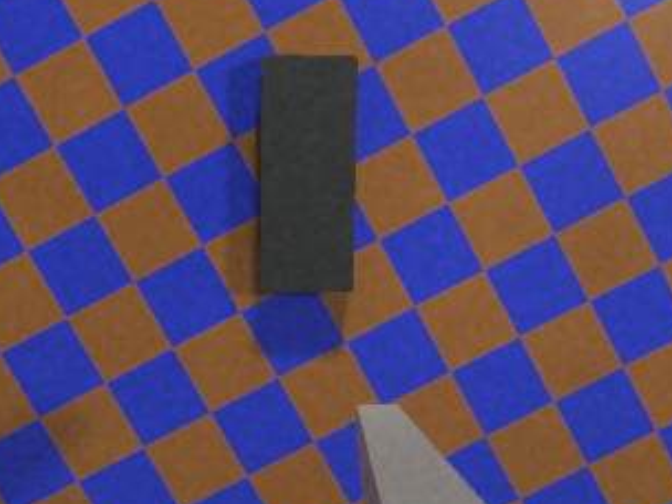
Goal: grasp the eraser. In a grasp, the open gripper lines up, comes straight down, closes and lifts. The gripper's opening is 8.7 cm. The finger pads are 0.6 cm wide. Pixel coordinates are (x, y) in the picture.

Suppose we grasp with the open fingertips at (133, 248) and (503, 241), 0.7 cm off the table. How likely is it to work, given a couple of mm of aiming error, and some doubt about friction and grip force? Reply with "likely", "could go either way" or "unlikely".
likely
